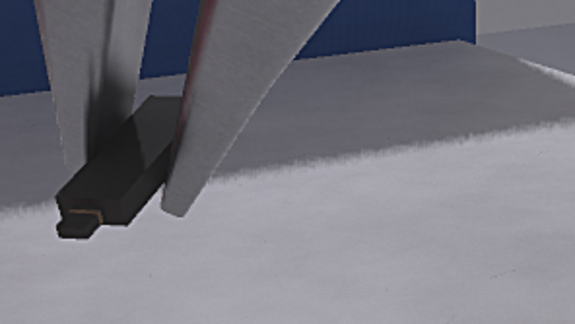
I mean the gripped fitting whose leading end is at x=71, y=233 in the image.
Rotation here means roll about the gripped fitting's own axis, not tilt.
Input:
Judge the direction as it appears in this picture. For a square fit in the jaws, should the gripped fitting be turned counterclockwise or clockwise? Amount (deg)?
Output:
Clockwise, 26 degrees
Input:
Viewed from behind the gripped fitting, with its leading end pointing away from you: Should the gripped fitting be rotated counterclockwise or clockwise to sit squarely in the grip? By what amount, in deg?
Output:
Counterclockwise, 26 degrees
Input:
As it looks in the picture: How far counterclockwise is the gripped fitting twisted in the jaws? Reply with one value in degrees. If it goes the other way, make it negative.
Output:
26
